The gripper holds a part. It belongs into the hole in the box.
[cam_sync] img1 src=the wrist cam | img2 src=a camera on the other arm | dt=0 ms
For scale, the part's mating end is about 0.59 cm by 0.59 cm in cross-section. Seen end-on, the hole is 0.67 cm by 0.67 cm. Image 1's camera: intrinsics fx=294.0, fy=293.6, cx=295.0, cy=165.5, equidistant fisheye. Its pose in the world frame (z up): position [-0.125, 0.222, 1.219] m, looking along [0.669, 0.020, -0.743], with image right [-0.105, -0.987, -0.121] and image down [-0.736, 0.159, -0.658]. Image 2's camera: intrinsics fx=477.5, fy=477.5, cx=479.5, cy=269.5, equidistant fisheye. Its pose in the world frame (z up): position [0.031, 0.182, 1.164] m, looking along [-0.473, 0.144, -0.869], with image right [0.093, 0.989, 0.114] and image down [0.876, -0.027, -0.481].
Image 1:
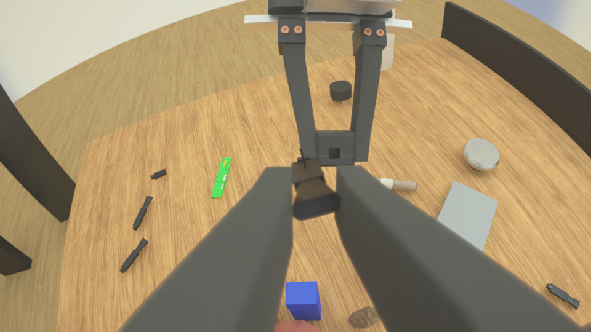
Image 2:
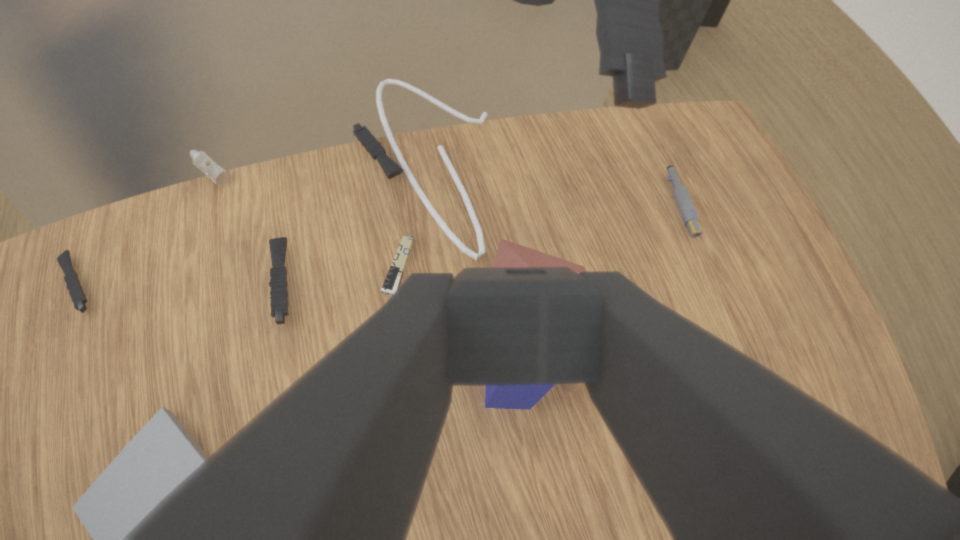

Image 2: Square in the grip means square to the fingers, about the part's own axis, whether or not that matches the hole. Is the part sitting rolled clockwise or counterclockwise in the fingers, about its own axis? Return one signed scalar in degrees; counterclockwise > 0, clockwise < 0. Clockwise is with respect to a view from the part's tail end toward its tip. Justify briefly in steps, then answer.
Across its tip, its midline runs from [621, 103] to [649, 106]
Square in the fingers, that would run from [619, 104] to [650, 105]
So it's rolled about 14° counterclockwise
Answer: 14
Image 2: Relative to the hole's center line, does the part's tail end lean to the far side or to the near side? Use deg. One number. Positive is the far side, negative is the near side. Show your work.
Tip at [635, 104]
10 mm back along its center line: [631, 51]
If it were straight, that would be at [632, 51]
The difference has a component of 0.2 px to the near side
At about 1.84 px/mm, that's 0.2 / 1.84 = 0.1 mm
Its tail end leans asin(0.1 / 10) = 1° that way, so its tip points to the far side
Answer: -1
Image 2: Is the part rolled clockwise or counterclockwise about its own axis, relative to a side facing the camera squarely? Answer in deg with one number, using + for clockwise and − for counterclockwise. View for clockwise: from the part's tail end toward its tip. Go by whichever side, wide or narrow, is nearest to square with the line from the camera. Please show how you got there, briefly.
Across its tip, its midline runs from [621, 103] to [649, 106]
Square to the camera, that would run from [618, 105] to [651, 104]
So it's rolled about 33° counterclockwise
Answer: -33
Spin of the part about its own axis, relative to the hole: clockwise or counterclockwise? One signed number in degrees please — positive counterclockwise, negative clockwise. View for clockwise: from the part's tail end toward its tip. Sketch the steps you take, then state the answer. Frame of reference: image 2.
Across its tip, its midline runs from [621, 103] to [649, 106]
Matched to the hole, that would run from [619, 104] to [650, 105]
So it's rolled about 14° counterclockwise
Answer: 14
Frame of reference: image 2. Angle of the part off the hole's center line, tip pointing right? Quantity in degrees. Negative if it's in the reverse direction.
1
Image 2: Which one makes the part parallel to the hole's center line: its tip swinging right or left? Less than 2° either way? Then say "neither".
neither
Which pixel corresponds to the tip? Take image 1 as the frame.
[303, 161]
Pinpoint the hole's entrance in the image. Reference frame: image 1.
[334, 153]
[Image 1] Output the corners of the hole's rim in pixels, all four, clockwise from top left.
[328, 147], [340, 147], [340, 158], [328, 159]
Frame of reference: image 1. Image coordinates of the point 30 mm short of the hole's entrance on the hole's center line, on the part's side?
[343, 163]
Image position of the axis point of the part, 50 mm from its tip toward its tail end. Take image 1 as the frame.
[312, 191]
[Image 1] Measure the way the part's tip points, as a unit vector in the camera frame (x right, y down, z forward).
[-0.03, -0.21, 0.98]
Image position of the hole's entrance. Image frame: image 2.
[526, 271]
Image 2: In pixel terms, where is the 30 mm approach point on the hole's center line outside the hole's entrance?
[524, 98]
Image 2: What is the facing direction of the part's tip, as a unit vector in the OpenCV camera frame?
[0.02, 0.99, 0.13]
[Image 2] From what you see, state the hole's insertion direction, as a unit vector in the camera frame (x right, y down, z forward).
[0.01, 0.99, 0.12]
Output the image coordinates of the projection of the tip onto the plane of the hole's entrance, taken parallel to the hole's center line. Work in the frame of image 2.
[636, 271]
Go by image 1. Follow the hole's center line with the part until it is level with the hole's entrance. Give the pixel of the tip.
[301, 151]
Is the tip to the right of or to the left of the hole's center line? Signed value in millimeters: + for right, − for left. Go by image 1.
-19.4
